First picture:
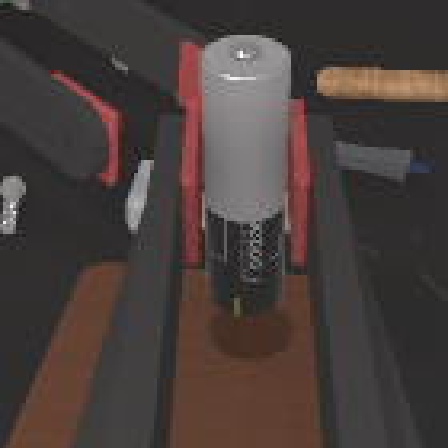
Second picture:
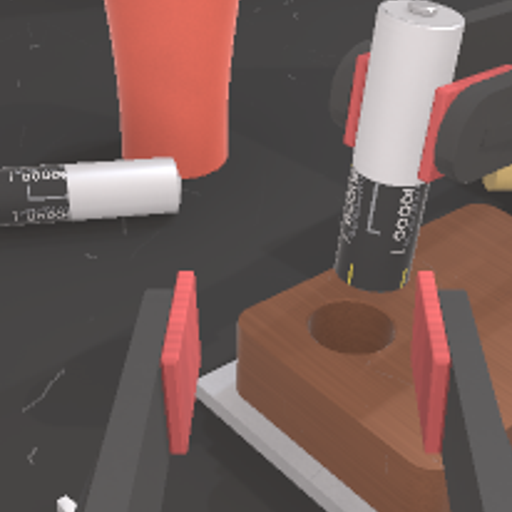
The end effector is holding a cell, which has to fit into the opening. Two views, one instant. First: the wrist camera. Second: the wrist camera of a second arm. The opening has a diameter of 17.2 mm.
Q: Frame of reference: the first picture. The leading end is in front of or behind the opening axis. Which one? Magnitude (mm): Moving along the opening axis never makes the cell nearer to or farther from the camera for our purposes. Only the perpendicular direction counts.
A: In front, 2.8 mm
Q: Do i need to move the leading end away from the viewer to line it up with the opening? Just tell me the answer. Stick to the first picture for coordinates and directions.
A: Yes
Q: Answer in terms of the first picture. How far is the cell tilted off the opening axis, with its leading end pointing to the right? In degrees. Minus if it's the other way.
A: 0
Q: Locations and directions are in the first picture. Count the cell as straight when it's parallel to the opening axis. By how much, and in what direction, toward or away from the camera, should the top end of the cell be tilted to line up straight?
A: 5° away from the camera
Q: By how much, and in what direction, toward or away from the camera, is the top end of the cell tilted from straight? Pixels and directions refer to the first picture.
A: 5° toward the camera
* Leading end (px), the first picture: (245, 290)
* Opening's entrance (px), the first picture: (251, 328)
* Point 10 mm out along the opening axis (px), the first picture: (251, 288)
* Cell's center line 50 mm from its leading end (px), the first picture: (245, 54)
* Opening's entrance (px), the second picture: (351, 325)
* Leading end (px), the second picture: (371, 273)
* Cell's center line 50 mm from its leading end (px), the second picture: (422, 11)
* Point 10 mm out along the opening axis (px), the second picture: (356, 284)
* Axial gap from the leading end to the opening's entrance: 11.7 mm
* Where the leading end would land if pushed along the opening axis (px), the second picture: (364, 322)
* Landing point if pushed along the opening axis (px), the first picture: (245, 337)
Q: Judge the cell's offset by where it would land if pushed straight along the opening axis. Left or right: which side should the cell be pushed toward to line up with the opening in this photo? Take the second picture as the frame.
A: left
